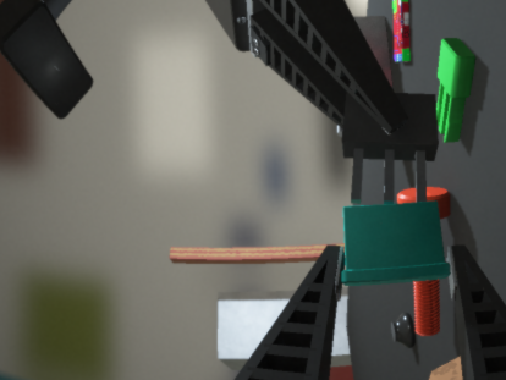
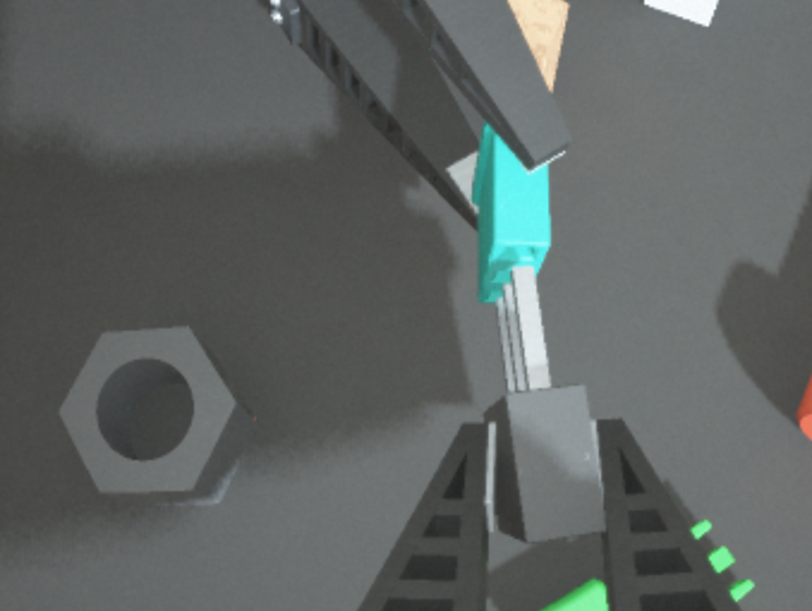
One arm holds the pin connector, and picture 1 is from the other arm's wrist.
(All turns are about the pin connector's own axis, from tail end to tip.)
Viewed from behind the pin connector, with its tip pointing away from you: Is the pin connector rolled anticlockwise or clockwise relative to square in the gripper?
clockwise

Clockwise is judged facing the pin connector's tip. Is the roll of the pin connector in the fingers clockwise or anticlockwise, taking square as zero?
anticlockwise

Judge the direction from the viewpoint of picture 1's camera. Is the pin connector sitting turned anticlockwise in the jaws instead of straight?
yes
